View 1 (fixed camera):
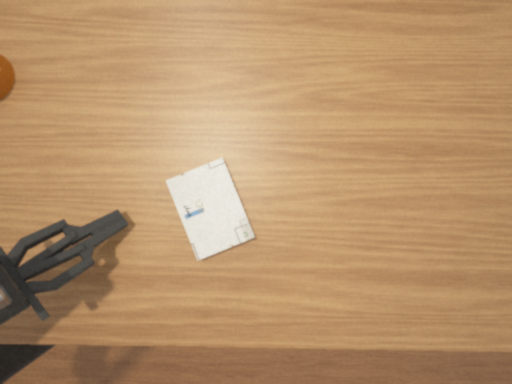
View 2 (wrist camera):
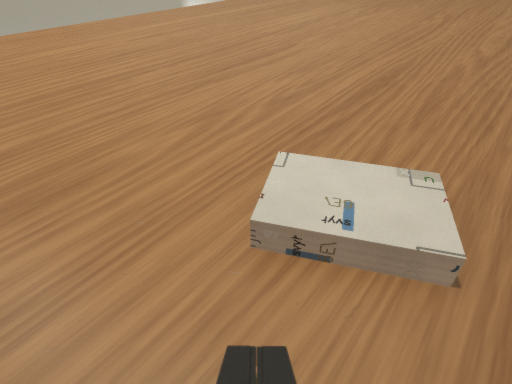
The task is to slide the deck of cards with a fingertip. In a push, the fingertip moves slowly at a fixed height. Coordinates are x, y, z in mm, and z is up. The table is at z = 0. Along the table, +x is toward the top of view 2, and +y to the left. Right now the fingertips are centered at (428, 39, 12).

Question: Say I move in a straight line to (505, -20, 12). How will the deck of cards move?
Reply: It slides, and turns counterclockwise by about 20° (seen from above).
